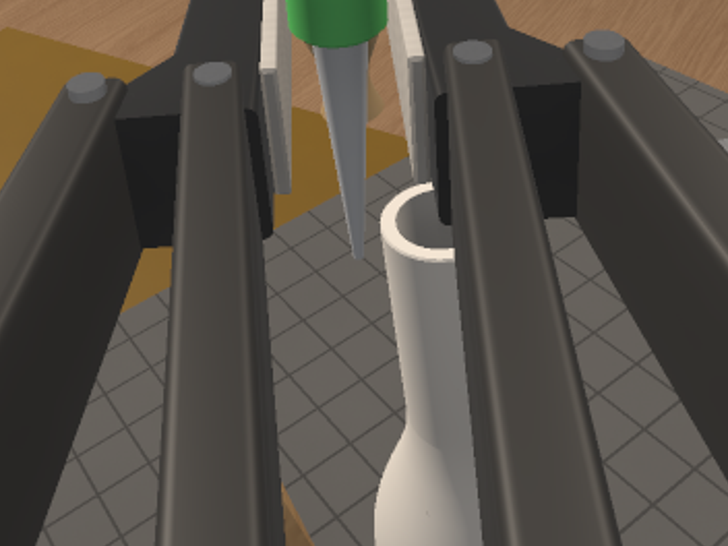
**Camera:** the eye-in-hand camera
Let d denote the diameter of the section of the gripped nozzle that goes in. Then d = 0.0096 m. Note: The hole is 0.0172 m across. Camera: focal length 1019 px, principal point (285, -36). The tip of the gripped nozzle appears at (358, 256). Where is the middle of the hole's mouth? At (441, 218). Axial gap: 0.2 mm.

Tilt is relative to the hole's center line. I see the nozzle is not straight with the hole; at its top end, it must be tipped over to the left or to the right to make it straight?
It must be tipped to the left.
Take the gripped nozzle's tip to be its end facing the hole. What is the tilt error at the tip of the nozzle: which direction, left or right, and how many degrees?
Left, 3°
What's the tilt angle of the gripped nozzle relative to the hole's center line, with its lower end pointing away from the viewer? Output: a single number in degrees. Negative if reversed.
1
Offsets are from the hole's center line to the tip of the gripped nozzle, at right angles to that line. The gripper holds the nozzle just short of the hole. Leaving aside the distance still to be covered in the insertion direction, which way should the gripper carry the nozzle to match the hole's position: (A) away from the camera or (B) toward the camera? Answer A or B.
A
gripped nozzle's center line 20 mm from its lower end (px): (351, 167)
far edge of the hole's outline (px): (435, 189)
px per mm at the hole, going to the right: 5.4
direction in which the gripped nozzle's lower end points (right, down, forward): [0.10, 0.90, 0.43]
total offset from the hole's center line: 17.9 mm
